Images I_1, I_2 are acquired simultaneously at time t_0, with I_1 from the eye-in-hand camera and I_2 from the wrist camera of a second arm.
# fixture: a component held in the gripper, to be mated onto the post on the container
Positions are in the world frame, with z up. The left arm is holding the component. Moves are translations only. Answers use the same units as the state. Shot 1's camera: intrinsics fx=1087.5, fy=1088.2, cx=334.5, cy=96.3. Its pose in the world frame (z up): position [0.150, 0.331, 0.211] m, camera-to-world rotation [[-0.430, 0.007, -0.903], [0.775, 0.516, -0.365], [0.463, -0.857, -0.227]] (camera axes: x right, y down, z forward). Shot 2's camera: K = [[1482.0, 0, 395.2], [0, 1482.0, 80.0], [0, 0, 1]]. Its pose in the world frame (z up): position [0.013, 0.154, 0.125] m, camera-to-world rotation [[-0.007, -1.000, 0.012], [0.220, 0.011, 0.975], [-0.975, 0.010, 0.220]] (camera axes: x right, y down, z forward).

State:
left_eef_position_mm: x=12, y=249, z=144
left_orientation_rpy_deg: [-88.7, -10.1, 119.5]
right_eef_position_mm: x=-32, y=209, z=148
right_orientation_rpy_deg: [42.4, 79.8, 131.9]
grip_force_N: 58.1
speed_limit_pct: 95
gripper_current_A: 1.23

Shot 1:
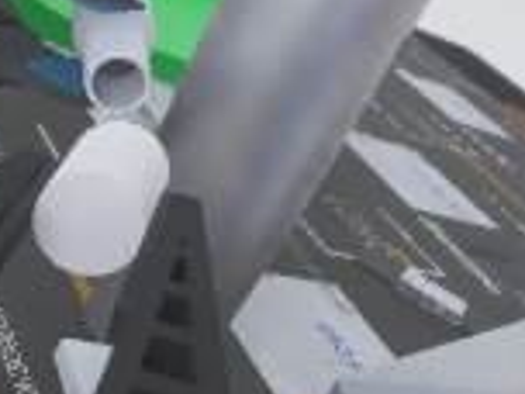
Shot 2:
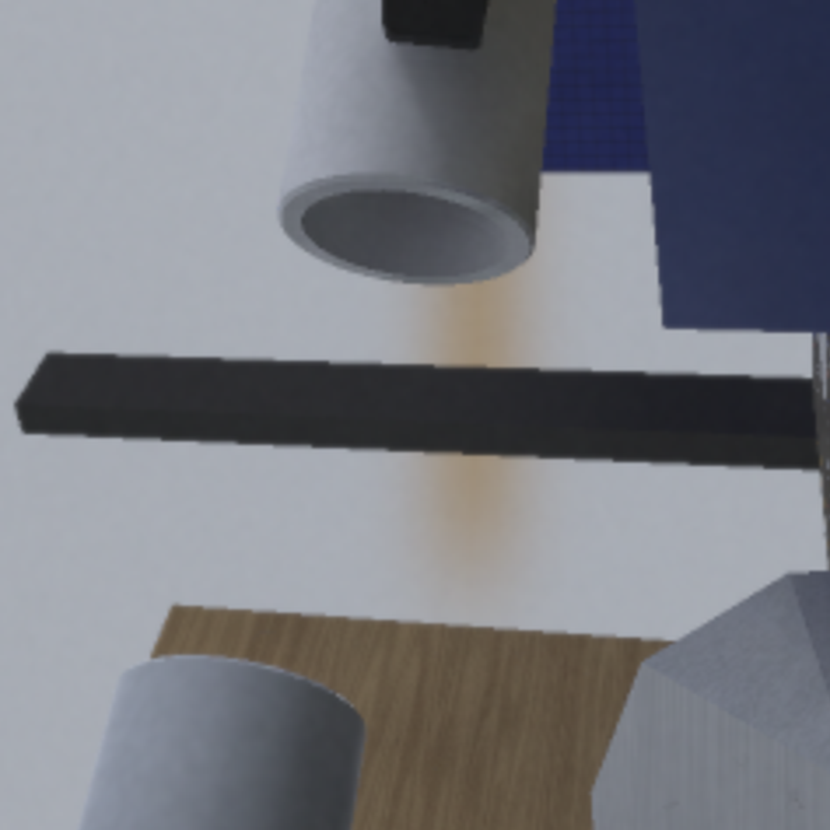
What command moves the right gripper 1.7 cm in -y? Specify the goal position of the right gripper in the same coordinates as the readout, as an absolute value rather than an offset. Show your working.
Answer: Now at x=-32, y=209, z=148
Move by x=0, y=-17, z=0
x: -32 + 0 = -32
y: 209 - 17 = 192
z: 148 + 0 = 148
So: x=-32, y=192, z=148
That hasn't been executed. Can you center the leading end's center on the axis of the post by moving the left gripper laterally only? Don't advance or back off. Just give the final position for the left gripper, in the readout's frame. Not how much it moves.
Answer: x=13, y=248, z=148
